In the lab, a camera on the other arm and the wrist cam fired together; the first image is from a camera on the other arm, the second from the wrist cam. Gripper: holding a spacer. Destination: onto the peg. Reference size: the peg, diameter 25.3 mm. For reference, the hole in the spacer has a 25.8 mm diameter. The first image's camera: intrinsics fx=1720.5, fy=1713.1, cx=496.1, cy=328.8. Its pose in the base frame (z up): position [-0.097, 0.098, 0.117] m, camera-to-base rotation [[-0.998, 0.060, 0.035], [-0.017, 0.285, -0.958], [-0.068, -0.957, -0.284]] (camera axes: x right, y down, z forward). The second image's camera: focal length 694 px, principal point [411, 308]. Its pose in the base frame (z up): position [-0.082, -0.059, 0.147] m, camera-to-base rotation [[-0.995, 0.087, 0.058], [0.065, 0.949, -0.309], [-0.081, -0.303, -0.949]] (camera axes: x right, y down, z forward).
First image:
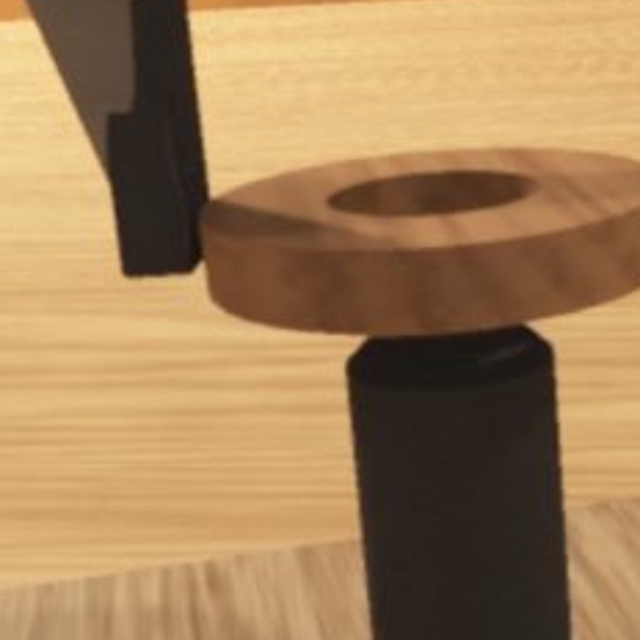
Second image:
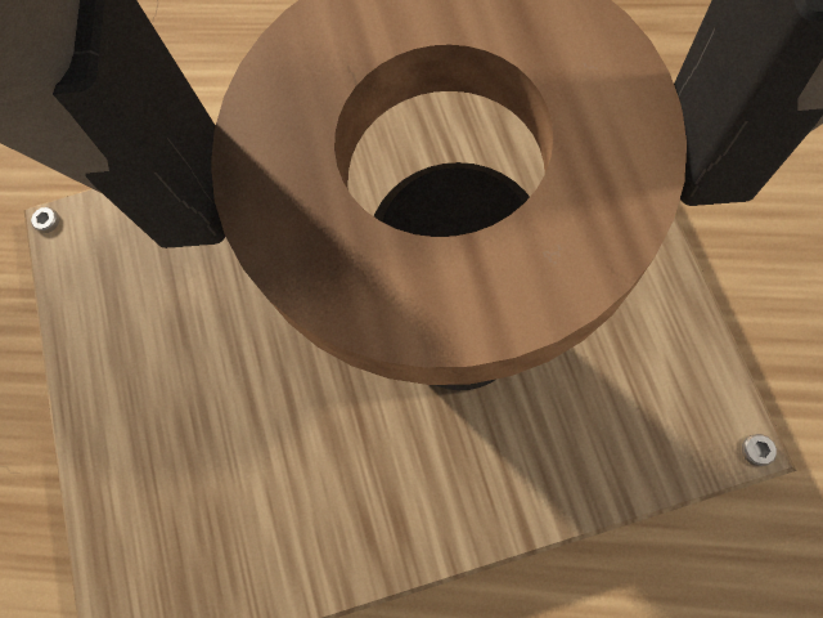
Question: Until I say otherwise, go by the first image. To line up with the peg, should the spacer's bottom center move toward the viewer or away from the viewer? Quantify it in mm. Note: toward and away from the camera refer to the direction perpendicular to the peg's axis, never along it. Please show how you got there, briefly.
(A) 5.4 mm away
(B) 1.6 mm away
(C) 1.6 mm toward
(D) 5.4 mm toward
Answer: The first image: bottom at [439, 269], peg at [448, 340]
The second image: bottom at [445, 175], peg at [455, 236]
Let g be the gap along the axis, d the offset away from the first image's camera, and s the offset to the right in the first image
s ≈ -0.4 mm
In the first image it looks 8.8 mm out along the axis: 0.96 g + 0.29 d = 8.8
In the second image it looks 7.9 mm out along the axis: 0.4 g + 0.91 d + 0.09 s = 7.9
Solving: g = 7.5 mm, d = 5.4 mm
Answer: D

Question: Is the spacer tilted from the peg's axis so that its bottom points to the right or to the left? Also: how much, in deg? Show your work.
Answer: Bottom at [439, 269]
10 mm back along its center line: [433, 188]
If it were straight, that would be at [433, 188]
The difference has a component of 0.0 px to the left
At about 8.37 px/mm, that's 0.0 / 8.37 = 0.0 mm
Its top leans asin(0.0 / 10) = 0° that way
Answer: 0 degrees
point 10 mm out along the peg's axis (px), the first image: [441, 260]
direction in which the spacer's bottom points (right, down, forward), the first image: [0.07, 0.96, 0.28]
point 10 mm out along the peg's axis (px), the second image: [453, 203]
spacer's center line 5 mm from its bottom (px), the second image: [443, 156]
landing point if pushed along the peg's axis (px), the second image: [447, 201]
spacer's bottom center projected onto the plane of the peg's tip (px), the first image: [444, 328]
